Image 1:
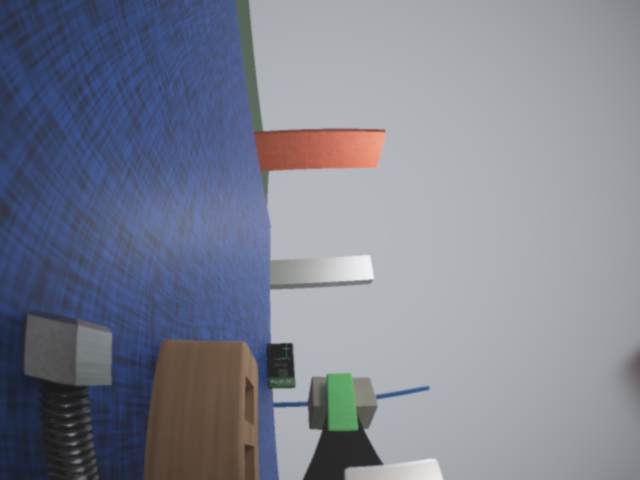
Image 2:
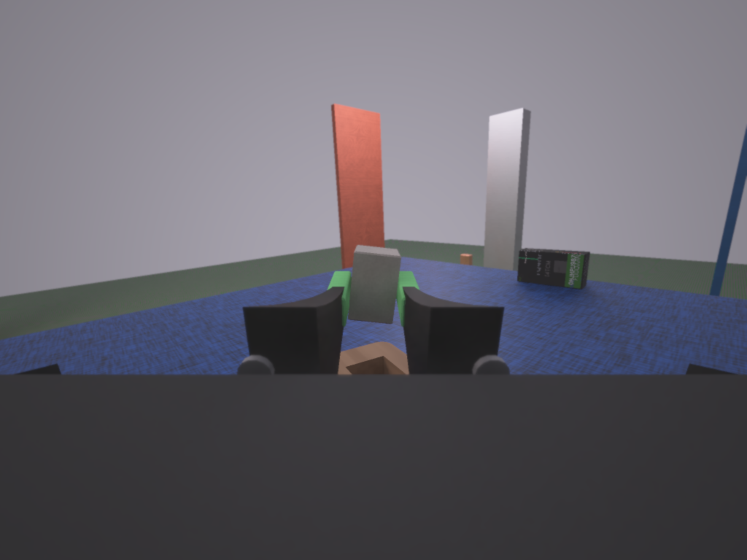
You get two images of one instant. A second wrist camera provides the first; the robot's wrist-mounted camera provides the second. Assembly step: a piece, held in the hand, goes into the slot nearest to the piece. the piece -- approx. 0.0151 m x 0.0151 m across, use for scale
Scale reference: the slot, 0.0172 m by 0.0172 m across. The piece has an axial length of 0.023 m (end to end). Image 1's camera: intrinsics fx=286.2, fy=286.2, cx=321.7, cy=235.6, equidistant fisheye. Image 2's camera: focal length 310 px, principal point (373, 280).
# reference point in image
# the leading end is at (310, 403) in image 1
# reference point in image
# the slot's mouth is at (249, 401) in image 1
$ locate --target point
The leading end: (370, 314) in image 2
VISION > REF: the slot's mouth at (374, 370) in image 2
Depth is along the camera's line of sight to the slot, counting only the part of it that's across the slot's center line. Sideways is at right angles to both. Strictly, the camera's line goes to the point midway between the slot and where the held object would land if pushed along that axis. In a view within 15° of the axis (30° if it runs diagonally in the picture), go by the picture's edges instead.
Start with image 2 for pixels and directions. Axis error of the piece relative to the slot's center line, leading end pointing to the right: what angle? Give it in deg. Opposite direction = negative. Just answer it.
-8.7

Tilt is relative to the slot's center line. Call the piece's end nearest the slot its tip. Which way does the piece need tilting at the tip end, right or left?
Right

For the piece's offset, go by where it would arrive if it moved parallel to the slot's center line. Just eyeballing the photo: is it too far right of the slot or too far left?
It's too far left.

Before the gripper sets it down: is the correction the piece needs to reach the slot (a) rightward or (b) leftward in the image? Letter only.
a

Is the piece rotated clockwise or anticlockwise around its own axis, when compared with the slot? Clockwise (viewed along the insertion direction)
clockwise

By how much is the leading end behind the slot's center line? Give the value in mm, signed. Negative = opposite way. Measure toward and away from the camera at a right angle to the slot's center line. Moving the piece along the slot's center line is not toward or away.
-1.8
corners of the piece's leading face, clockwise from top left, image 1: (311, 378), (313, 405), (308, 427), (307, 400)
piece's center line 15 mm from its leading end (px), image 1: (349, 403)
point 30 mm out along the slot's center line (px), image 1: (327, 399)
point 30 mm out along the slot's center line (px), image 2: (371, 295)
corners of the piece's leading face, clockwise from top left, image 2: (352, 305), (389, 309), (390, 324), (349, 319)
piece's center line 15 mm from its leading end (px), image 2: (374, 274)
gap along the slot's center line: 23.3 mm
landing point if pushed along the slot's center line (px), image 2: (373, 373)
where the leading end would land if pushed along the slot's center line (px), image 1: (249, 404)
